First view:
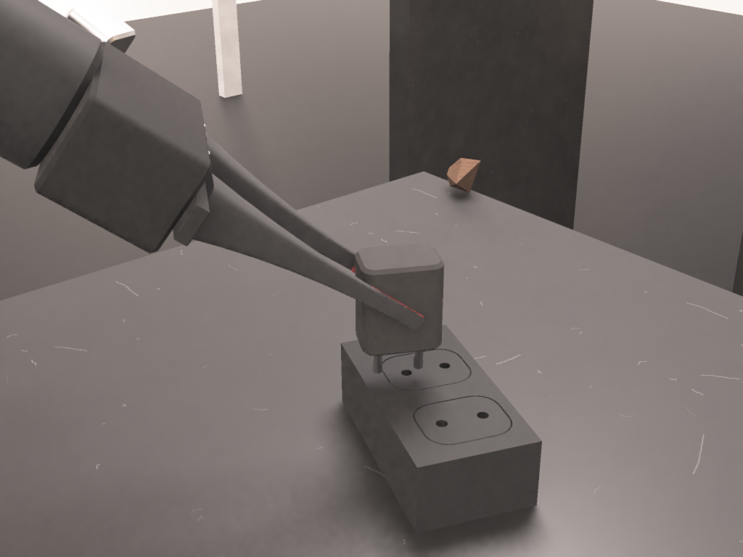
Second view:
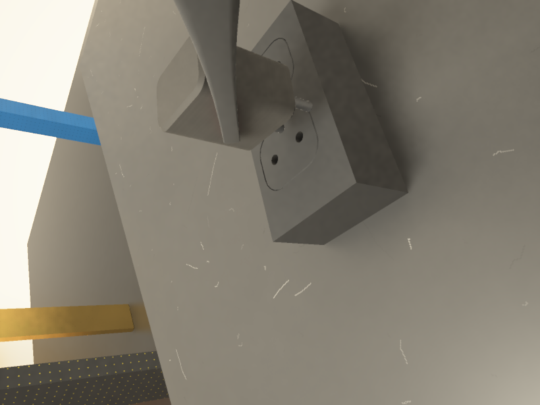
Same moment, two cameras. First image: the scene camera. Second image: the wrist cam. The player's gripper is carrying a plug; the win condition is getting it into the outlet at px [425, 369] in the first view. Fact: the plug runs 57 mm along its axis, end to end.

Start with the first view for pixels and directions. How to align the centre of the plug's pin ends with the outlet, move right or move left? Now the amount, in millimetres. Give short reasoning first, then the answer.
Leading end at (397,369), outlet at (425,369)
Gap along the axis ≈ 5.6 mm
Pushed straight in, it lands at (397,379)
Its miss has a component of 27.8 px left
Scale that way ≈ 2.17 px/mm
Offset = 27.8 / 2.17 = 12.8 mm
Answer: Right, 12.8 mm

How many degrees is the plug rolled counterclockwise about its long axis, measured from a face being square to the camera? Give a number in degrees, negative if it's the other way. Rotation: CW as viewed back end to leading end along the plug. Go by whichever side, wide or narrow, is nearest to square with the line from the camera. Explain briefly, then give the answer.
Across its leading end, its midline runs from (372,372) to (422,366)
Square to the camera, that would run from (372,369) to (423,369)
So it's rolled about 13° counterclockwise
Answer: 13

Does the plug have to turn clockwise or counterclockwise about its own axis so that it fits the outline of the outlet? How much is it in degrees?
Counterclockwise, 7°

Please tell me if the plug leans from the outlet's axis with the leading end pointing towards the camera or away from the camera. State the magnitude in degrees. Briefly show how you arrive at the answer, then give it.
If it were straight, the plug would be seen about 58° from end-on
It's seen about 58° from end-on
Its back end leans 58 - 58 = 0°
Answer: 0°

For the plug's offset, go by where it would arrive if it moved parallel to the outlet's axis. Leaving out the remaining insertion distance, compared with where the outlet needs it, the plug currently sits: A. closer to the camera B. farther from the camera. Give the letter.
A

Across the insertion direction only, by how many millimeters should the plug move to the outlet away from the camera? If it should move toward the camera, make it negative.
+9.8 mm

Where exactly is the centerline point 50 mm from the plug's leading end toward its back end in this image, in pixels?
(398,270)

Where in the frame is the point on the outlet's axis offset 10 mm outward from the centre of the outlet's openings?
(426,350)

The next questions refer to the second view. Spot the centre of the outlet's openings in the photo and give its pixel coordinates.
(286,148)

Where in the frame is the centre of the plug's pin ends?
(295,118)

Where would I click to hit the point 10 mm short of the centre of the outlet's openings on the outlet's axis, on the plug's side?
(269,144)

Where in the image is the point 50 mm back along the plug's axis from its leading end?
(193,87)

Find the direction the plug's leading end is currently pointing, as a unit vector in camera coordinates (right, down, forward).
[0.80, 0.12, 0.59]

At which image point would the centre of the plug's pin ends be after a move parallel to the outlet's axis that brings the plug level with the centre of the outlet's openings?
(304,121)

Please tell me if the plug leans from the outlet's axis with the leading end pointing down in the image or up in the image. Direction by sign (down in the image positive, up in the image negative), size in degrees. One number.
0
